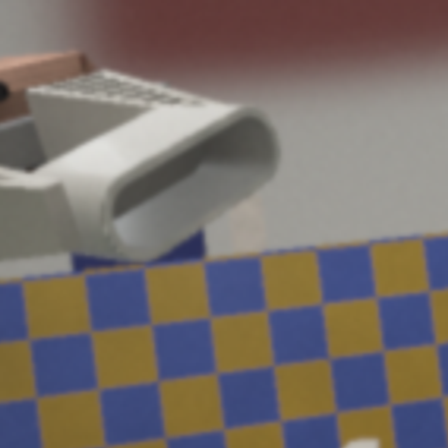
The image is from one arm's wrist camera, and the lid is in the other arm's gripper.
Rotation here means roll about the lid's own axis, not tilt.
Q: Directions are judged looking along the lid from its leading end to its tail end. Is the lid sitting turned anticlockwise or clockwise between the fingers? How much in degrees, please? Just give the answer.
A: anticlockwise, 9 deg

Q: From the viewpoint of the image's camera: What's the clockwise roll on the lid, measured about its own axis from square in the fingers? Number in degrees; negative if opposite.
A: -9
